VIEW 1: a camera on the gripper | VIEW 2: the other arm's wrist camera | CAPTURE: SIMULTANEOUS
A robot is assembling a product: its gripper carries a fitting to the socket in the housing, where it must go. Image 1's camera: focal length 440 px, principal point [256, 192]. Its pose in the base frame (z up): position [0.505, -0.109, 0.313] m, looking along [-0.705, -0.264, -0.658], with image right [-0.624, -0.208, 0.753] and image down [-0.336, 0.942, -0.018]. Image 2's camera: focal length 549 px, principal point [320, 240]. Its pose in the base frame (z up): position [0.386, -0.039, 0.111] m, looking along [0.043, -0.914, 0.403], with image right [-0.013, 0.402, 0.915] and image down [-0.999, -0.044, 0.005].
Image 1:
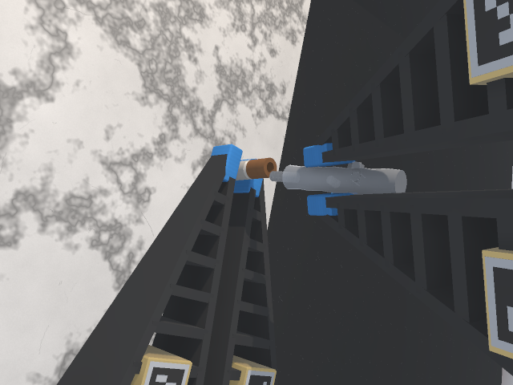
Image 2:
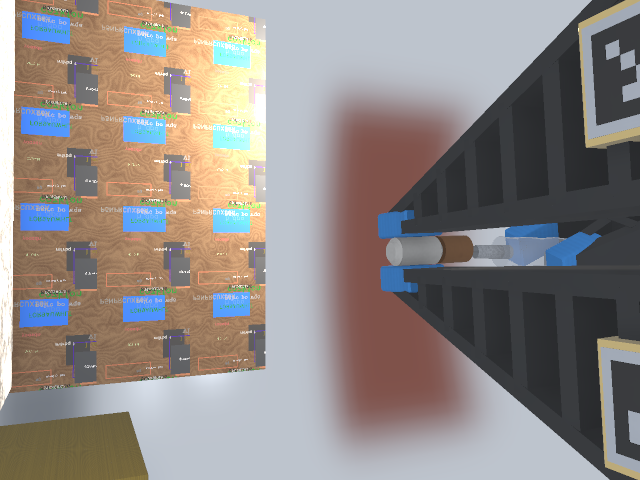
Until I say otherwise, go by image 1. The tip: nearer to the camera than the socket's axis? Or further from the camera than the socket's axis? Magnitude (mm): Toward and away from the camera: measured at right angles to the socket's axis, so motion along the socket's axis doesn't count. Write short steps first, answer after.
Image 1: tip at [272, 176], socket at [270, 167]
Image 2: tip at [474, 251], socket at [464, 248]
Let g be the gap along the axis, d the offset away from image 1's camera, and s the offset downward in image 1
s ≈ 3.2 mm
In image 1 it looks 0.5 mm out along the axis: 0.76 g + 0.65 d - 0.01 s = 0.5
In image 2 it looks 2.7 mm out along the axis: 0.78 g - 0.27 d + 0.57 s = 2.7
Solving: g = 1.0 mm, d = -0.4 mm
=> Nearer, 0.4 mm
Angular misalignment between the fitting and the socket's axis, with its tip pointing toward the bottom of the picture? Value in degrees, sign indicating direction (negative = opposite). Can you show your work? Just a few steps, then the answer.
Tip at [272, 176]
30 mm back along its center line: [343, 180]
If it were straight, that would be at [342, 170]
The difference has a component of 9.9 px toward the bottom of the picture
At about 3.08 px/mm, that's 9.9 / 3.08 = 3.2 mm
Its tail end leans asin(3.2 / 30) = 6° that way, so its tip points toward the top of the picture
=> -6
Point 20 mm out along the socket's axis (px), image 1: [314, 163]
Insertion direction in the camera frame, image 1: [-0.73, 0.04, 0.68]
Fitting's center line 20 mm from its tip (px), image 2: [535, 252]
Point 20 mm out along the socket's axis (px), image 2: [519, 246]
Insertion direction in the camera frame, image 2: [-0.91, 0.03, -0.41]
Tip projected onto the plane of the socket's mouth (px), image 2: [472, 251]
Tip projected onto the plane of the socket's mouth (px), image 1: [270, 176]
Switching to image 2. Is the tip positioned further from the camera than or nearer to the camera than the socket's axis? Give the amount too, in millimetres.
Nearer, 3.1 mm
